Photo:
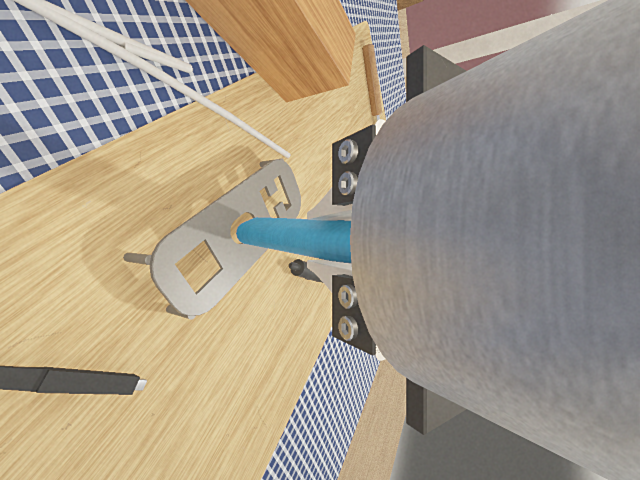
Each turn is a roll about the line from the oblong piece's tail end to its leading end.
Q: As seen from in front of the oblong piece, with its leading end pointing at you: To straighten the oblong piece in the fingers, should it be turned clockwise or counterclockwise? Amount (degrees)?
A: Counterclockwise, 25°
